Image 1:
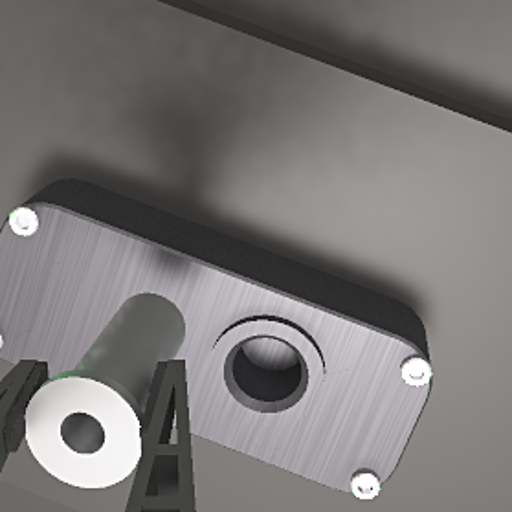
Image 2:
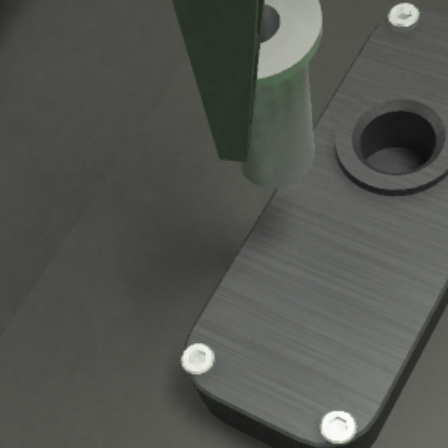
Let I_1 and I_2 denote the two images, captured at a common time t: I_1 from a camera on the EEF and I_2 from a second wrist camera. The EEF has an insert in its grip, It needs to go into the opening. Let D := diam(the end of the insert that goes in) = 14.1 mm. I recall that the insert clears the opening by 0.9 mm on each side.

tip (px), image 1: (150, 326)
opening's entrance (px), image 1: (265, 374)
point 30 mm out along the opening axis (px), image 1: (244, 468)
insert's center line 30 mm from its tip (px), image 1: (88, 424)
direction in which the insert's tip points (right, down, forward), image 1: [0.14, -0.19, 0.97]
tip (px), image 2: (275, 155)
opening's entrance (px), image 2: (398, 136)
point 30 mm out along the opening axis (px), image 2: (408, 23)
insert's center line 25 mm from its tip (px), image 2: (260, 59)
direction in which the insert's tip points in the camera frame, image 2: [0.17, 0.28, 0.94]
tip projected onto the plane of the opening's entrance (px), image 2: (284, 212)
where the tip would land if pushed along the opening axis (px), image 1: (175, 282)

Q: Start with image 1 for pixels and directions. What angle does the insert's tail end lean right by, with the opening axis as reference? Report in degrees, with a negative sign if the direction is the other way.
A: -2

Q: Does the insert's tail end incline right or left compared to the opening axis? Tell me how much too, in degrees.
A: left, 2°

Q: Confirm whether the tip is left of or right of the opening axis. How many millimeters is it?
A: left, 25.9 mm

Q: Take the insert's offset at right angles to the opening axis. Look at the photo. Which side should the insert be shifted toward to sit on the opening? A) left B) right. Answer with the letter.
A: B

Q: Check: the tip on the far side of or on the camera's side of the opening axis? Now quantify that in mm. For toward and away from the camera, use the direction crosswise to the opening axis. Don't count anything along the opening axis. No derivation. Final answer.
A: camera's side, 13.2 mm

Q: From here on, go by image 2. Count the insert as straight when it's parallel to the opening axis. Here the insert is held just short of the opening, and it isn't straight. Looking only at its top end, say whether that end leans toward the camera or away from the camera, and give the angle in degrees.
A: Toward the camera, 3°

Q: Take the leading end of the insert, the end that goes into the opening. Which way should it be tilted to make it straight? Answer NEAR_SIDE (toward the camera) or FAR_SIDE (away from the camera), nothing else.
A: NEAR_SIDE

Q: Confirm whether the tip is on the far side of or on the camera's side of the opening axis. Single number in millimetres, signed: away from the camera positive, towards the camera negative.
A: -16.9

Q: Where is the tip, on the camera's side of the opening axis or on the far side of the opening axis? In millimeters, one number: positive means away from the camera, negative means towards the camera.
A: -16.9
